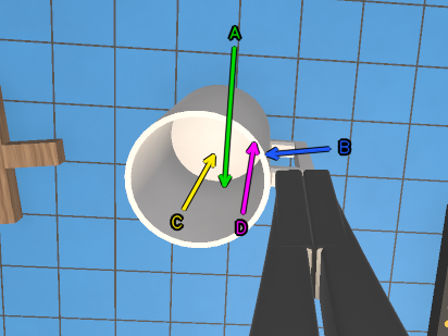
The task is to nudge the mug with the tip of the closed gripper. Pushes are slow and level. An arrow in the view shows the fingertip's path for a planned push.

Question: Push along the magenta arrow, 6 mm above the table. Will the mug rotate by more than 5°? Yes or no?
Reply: Yes
